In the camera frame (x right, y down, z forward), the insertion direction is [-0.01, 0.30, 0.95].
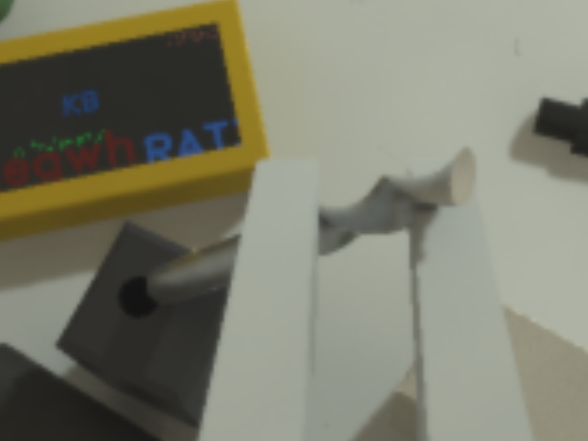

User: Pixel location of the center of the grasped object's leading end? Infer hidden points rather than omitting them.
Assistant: (164, 285)
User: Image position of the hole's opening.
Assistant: (139, 297)
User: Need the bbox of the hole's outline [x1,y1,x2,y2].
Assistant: [117, 276, 160, 317]
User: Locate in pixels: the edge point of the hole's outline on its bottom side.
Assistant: (137, 317)
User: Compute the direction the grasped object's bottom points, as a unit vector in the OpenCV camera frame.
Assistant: [-0.53, 0.17, 0.83]
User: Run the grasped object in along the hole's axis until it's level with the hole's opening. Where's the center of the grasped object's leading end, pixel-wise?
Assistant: (165, 288)
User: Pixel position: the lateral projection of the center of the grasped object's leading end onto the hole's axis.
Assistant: (137, 294)
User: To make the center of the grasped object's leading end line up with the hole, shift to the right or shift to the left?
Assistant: Left
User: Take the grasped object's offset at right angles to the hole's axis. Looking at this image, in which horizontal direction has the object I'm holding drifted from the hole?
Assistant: To the right.
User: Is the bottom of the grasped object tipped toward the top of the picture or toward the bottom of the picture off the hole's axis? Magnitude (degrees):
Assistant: Up, 5°
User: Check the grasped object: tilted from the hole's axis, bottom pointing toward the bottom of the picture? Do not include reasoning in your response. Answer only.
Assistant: No
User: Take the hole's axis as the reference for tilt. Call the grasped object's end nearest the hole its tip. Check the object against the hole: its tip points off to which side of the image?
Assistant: Left
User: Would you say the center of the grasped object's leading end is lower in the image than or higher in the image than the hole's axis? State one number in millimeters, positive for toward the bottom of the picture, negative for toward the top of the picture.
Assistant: -2
